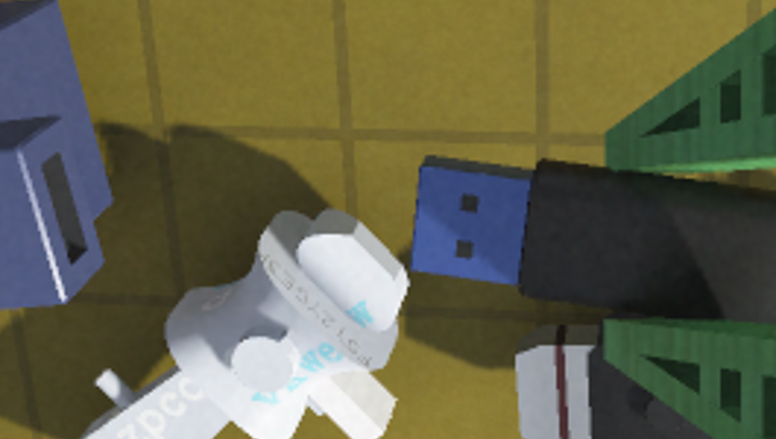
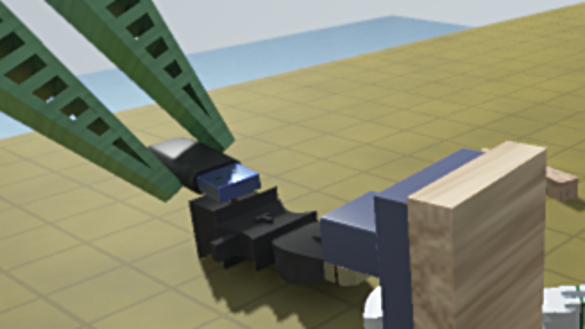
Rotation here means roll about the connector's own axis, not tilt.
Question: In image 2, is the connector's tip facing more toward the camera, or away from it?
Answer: Toward

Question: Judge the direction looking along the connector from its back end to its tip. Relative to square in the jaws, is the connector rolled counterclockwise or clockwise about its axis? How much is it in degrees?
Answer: 21° counterclockwise

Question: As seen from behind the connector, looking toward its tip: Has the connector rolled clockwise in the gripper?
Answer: No

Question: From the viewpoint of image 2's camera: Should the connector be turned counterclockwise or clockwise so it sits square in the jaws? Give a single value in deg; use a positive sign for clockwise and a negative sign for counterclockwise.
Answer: -21

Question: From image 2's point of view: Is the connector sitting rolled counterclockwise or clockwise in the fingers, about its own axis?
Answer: Clockwise
